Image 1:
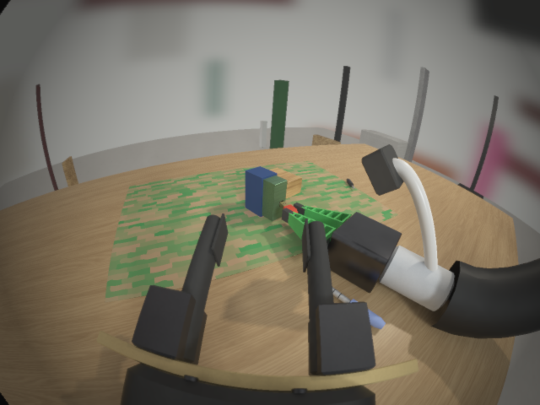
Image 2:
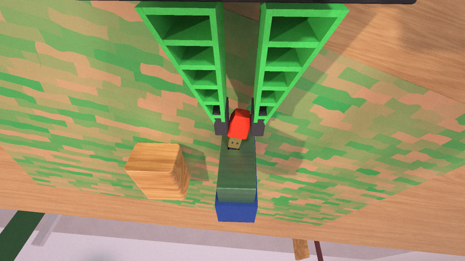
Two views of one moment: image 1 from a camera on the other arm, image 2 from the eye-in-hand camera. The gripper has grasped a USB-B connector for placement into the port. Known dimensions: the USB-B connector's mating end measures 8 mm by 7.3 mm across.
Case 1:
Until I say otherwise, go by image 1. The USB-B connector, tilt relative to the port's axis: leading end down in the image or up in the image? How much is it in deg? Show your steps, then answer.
Leading end at [281, 203]
10 mm back along its center line: [285, 207]
If it were straight, that would be at [287, 206]
The difference has a component of 1.3 px down in the image
At about 0.72 px/mm, that's 1.3 / 0.72 = 1.8 mm
Its tail end leans asin(1.8 / 10) = 10° that way, so its leading end points up in the image
Answer: Up, 10 deg
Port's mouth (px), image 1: [281, 203]
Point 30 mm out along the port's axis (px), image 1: [297, 212]
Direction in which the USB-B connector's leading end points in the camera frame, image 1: [-0.58, -0.51, 0.64]
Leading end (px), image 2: [233, 144]
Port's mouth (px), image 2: [233, 145]
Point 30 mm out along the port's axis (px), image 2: [233, 116]
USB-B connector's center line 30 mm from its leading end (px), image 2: [242, 113]
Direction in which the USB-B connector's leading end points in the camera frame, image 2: [-0.20, 0.71, 0.68]
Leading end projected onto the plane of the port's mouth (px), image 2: [233, 145]
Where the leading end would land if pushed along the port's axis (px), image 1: [281, 203]
